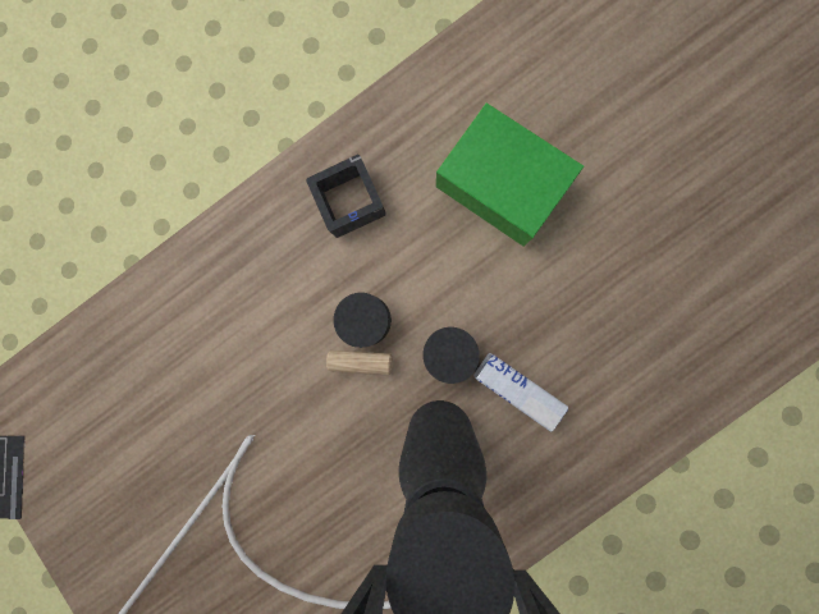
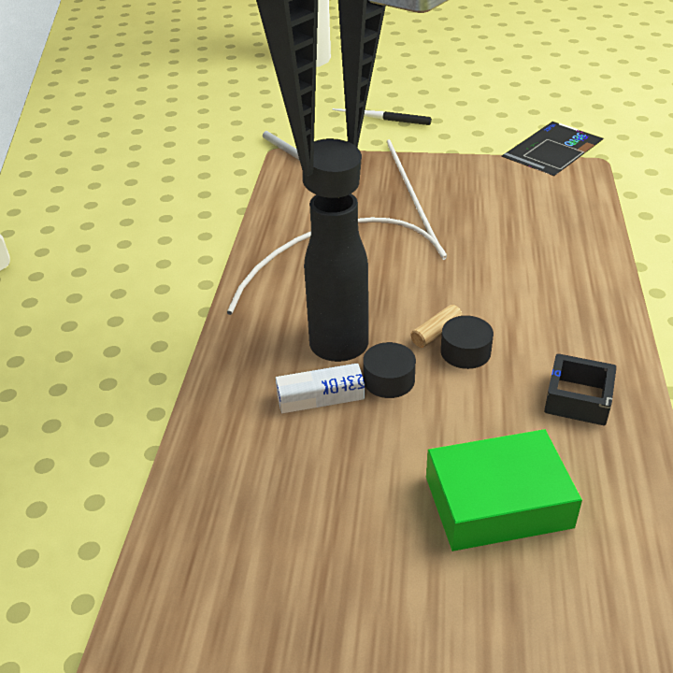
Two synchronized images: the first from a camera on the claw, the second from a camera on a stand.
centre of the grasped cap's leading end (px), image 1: (447, 549)
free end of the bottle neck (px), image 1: (444, 522)
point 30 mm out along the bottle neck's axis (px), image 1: (448, 580)
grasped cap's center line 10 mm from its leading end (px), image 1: (448, 565)
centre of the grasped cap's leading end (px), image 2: (330, 180)
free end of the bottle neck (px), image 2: (333, 201)
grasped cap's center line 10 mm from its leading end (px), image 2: (331, 166)
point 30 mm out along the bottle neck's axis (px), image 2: (331, 156)
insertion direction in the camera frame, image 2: [0.03, 0.75, 0.66]
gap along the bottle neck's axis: 0.0138 m
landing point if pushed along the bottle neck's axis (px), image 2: (331, 201)
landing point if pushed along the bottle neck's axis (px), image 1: (445, 525)
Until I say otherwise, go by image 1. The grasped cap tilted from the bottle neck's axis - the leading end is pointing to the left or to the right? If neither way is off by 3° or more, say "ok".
ok
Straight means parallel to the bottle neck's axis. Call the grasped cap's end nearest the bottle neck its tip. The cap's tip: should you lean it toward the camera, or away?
toward
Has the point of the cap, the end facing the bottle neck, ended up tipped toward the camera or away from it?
Away from it
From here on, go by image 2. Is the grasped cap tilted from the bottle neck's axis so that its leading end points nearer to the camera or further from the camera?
further
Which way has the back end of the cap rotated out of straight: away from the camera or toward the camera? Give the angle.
Toward the camera, 4.9°
